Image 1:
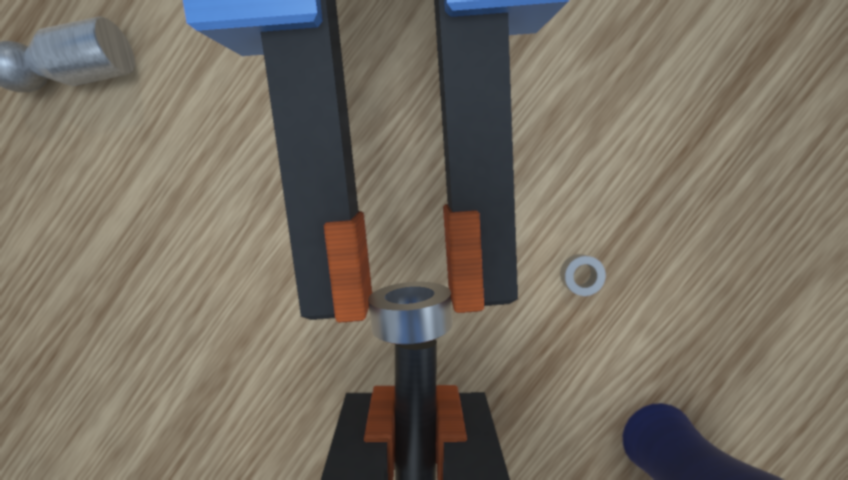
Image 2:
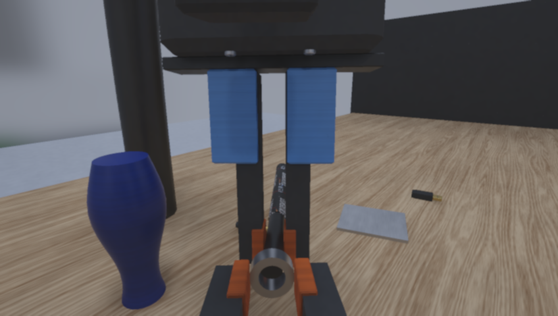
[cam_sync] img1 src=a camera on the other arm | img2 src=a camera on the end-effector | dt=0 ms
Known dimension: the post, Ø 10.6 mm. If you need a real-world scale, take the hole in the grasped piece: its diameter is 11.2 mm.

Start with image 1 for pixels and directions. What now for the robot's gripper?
Tilt the grasped piece's rear end 5° right and 6° farther from the camera, pivoting on its leading end. Shift the grasped piece 0.8 mm right and 8.5 mm farther from the camera. Then guide it straight on.
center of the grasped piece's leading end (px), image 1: (412, 326)
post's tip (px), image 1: (415, 341)
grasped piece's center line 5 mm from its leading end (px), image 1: (410, 305)
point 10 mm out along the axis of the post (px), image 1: (415, 302)
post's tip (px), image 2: (271, 273)
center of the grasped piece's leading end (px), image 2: (271, 267)
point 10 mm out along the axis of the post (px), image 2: (270, 288)
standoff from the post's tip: 6.8 mm
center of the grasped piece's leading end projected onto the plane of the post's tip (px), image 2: (272, 257)
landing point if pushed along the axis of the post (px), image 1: (412, 355)
